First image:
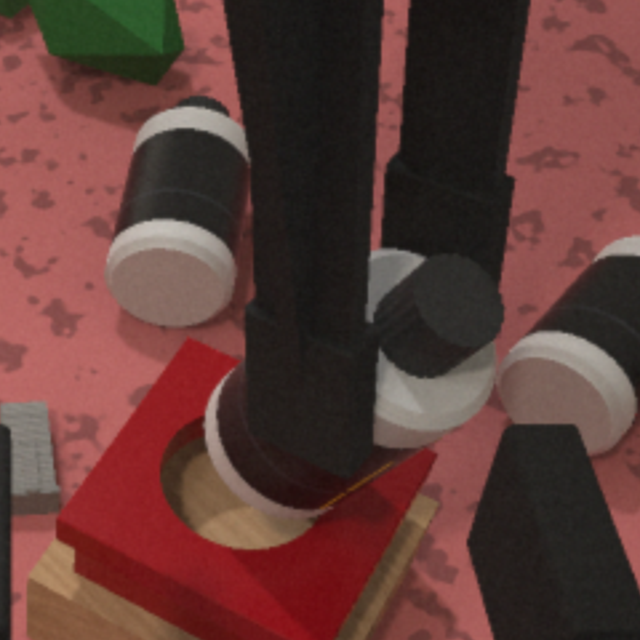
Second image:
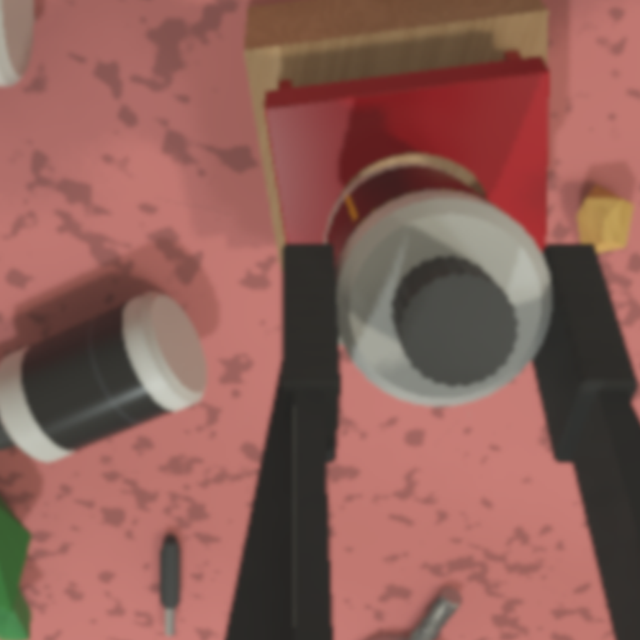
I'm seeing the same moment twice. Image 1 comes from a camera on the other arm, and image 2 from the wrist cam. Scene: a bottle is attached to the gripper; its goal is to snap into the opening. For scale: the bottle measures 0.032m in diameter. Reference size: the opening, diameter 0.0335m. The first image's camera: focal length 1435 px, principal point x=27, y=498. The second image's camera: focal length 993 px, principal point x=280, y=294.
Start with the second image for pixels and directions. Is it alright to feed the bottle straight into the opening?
No. Tilt the bottle's tail end 5° left and 21° farther from the camera, pivoting on its leading end. Shift the bottle 2 mm right and 4 mm farther from the camera. Then guide it straight in.
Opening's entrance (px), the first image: x=243, y=477
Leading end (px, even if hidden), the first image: x=277, y=442
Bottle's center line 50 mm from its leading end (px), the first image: x=417, y=332
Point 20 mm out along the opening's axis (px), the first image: x=258, y=417
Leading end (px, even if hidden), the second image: x=406, y=243
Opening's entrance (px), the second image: x=410, y=226
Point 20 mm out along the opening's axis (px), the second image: x=421, y=281
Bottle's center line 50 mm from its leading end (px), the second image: x=445, y=308
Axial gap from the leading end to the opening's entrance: 13 mm
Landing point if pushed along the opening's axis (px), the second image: x=399, y=210
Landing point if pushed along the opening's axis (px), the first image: x=267, y=479
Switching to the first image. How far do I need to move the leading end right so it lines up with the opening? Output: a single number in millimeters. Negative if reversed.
-5
